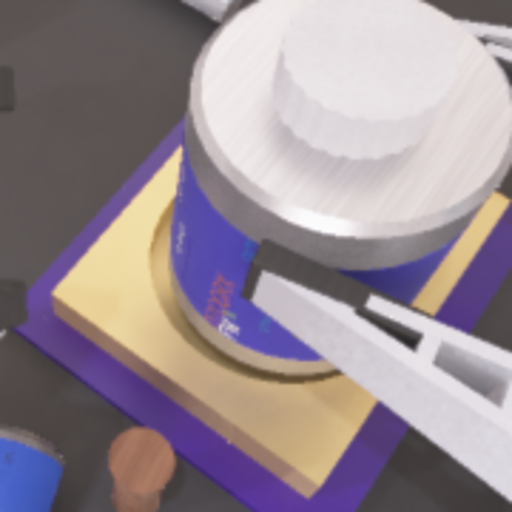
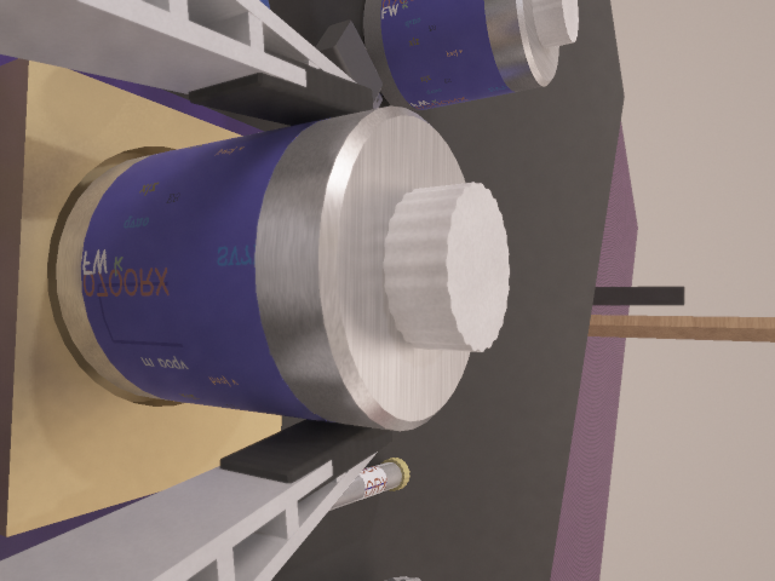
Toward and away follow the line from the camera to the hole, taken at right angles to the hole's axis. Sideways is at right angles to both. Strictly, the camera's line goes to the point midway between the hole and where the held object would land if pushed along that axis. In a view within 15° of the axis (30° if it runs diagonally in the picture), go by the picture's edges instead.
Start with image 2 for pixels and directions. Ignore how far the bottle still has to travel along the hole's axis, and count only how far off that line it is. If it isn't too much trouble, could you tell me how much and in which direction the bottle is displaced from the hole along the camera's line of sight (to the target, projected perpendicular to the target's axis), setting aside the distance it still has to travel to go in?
2.2 mm toward the camera
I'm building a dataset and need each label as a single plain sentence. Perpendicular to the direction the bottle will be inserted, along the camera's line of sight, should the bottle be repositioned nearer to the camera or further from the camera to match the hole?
It should be repositioned further from the camera.
